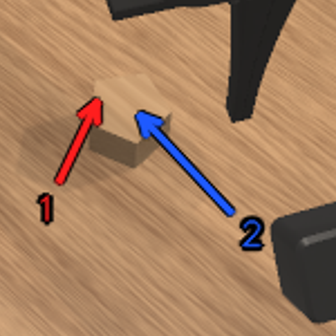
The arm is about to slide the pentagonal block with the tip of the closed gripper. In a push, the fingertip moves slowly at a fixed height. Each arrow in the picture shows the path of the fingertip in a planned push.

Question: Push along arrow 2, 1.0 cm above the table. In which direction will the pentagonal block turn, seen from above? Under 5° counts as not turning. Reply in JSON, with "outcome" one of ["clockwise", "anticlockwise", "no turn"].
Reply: {"outcome": "anticlockwise"}
